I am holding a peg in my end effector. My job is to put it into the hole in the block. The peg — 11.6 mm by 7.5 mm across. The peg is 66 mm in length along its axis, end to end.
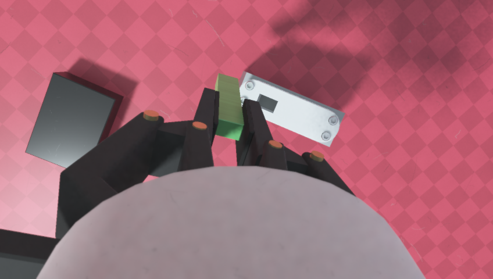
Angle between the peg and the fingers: 0 degrees
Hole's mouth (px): x=266, y=103
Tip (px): x=226, y=81
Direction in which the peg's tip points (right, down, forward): [-0.06, -0.45, 0.89]
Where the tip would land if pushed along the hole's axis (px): x=230, y=82
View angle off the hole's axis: 5 degrees
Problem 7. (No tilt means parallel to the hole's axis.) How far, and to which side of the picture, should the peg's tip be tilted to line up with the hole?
11° to the right
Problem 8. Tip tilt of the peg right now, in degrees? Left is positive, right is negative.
+11°
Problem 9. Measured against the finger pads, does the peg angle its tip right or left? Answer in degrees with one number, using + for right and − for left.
0
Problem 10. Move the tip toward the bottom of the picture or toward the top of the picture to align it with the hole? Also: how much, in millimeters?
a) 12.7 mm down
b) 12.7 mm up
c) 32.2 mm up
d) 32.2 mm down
a
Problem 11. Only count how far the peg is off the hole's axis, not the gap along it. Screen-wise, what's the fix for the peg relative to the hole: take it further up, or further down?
Take it further down on the screen.
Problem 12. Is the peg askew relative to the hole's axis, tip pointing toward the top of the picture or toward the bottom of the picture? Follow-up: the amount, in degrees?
Up, 19 degrees
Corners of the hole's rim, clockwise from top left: x=259, y=93, x=278, y=101, x=273, y=113, x=254, y=105
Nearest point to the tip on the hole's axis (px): x=264, y=104
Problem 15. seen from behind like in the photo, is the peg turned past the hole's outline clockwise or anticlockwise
anticlockwise
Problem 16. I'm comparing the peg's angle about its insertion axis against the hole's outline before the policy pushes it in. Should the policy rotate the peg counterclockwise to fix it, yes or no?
No.
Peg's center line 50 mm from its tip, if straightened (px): x=204, y=78
